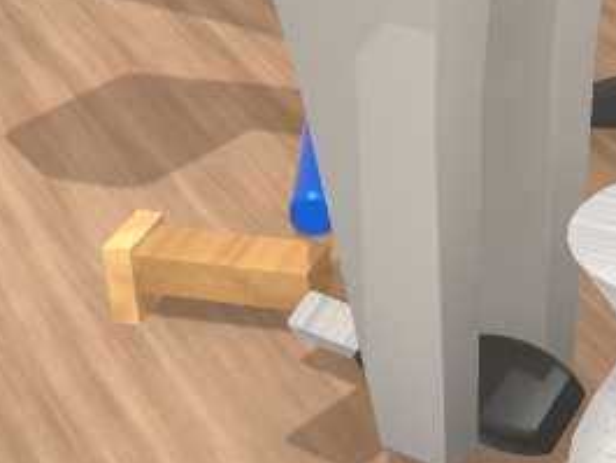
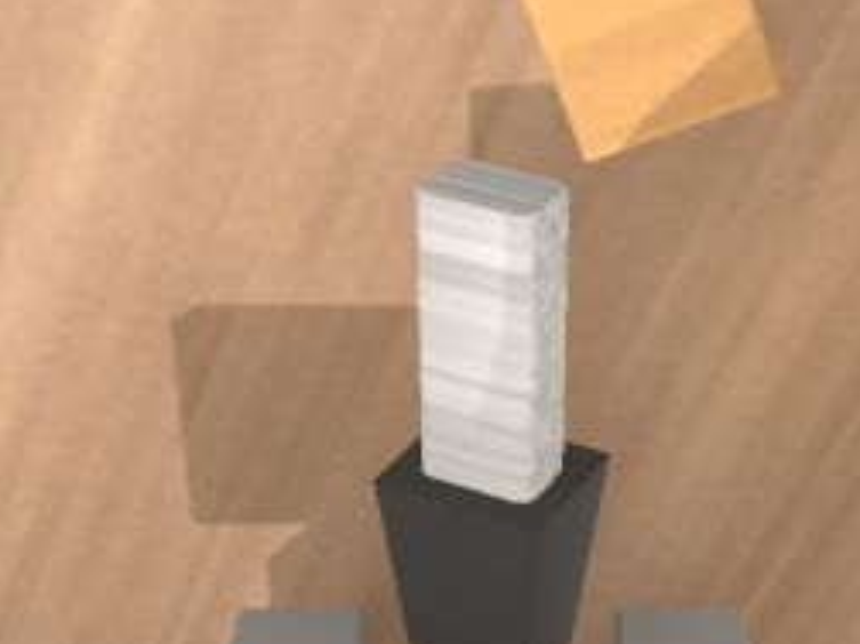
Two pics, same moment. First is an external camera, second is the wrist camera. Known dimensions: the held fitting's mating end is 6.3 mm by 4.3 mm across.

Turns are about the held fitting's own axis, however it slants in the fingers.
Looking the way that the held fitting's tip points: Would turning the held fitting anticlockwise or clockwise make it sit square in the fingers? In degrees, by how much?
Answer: 29 degrees clockwise

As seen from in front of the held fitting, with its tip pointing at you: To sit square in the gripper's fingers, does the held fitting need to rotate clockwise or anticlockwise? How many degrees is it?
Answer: 29 degrees anticlockwise

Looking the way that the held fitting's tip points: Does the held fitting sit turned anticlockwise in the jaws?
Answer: Yes

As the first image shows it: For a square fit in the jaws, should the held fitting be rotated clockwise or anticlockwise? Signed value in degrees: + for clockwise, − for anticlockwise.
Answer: 29
